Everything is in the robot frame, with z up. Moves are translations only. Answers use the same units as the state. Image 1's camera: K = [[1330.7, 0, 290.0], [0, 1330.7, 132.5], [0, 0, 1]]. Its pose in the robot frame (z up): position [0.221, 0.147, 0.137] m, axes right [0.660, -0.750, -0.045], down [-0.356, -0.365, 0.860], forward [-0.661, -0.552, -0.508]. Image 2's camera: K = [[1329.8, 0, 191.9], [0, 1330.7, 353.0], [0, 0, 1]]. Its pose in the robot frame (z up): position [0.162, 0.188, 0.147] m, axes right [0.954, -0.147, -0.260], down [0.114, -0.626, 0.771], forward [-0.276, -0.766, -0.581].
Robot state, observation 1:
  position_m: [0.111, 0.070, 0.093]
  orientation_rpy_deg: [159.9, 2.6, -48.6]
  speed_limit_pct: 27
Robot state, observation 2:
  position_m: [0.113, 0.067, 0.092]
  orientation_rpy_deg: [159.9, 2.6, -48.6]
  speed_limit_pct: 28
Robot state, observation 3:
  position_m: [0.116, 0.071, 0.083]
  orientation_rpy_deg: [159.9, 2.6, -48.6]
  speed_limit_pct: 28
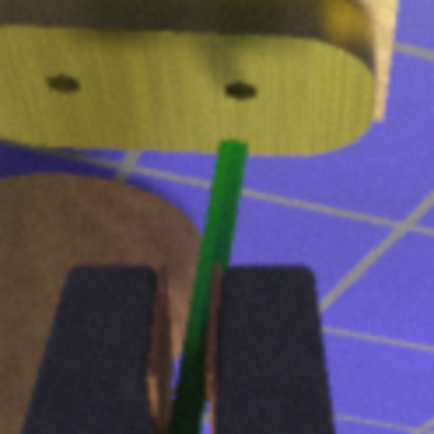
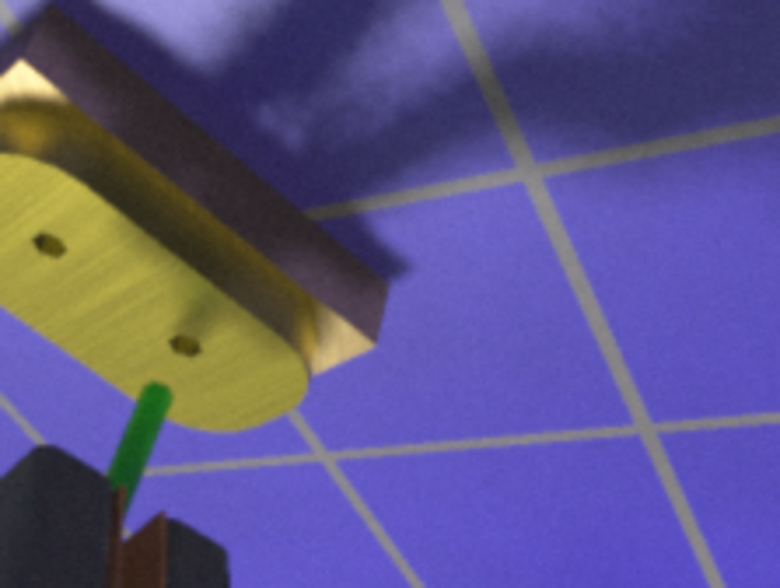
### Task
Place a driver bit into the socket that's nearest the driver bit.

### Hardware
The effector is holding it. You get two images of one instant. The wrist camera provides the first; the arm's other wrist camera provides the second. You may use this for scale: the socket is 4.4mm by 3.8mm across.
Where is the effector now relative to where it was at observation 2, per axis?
[0.003, 0.004, -0.009]

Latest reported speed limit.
28%

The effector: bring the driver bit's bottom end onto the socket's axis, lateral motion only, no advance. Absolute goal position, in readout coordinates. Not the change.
[0.118, 0.072, 0.083]

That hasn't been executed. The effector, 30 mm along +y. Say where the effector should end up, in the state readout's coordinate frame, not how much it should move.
[0.116, 0.101, 0.083]
